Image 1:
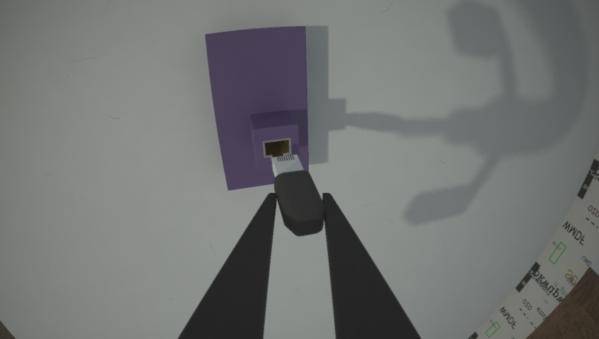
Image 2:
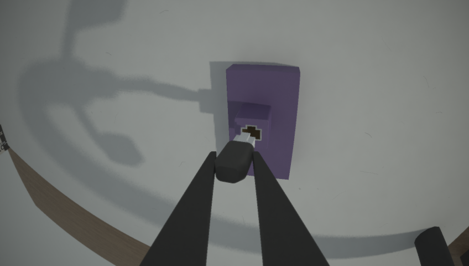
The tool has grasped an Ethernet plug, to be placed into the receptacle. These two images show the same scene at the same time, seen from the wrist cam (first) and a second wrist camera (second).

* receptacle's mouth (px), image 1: (277, 147)
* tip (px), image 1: (284, 161)
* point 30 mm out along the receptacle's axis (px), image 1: (289, 177)
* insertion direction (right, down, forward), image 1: [-0.23, -0.47, 0.85]
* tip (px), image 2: (245, 140)
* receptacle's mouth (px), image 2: (251, 134)
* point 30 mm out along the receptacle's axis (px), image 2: (242, 160)
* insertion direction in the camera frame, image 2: [0.23, -0.48, 0.85]
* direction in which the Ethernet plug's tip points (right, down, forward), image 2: [0.25, -0.34, 0.91]
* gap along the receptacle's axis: 12.1 mm
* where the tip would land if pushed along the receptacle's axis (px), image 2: (249, 131)
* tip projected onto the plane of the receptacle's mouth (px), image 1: (280, 150)
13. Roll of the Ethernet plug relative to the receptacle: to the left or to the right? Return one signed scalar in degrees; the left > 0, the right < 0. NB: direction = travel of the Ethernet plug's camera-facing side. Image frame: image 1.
-2
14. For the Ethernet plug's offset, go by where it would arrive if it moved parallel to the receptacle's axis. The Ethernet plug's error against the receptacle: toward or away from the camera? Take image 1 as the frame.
Away
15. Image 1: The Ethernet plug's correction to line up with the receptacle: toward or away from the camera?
Toward
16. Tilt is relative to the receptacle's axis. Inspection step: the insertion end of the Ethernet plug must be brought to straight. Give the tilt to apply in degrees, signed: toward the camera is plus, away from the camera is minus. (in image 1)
-9°
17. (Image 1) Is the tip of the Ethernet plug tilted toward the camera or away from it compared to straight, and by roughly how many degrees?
Toward the camera, 9°
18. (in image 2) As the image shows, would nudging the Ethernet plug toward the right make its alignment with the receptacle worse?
No
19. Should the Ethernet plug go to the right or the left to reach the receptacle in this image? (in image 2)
The right
